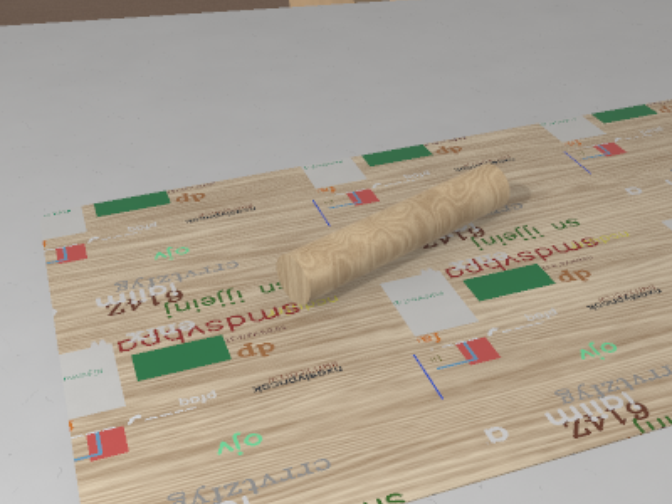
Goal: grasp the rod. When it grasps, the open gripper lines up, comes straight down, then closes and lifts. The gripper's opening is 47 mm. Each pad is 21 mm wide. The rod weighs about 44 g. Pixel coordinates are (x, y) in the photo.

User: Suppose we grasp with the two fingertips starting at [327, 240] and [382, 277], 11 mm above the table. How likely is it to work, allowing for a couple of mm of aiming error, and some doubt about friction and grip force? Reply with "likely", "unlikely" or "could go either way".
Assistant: likely
